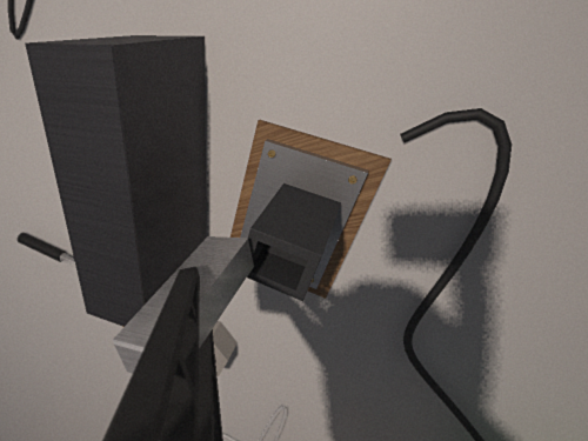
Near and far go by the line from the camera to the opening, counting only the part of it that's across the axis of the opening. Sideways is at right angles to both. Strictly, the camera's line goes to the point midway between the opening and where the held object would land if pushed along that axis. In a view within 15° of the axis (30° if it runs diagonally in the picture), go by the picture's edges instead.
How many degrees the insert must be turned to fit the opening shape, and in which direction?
23° clockwise
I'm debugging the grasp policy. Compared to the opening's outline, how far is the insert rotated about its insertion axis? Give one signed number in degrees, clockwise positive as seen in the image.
-23°
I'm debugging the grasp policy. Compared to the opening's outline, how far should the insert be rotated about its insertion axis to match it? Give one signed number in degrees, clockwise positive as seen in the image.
23°
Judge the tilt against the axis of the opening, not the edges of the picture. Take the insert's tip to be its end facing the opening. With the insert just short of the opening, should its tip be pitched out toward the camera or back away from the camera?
Back away from the camera
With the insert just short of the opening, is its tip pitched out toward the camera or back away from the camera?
Out toward the camera
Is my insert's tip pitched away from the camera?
No.
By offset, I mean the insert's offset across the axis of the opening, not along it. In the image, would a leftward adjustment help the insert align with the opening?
No
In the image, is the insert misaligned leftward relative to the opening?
Yes
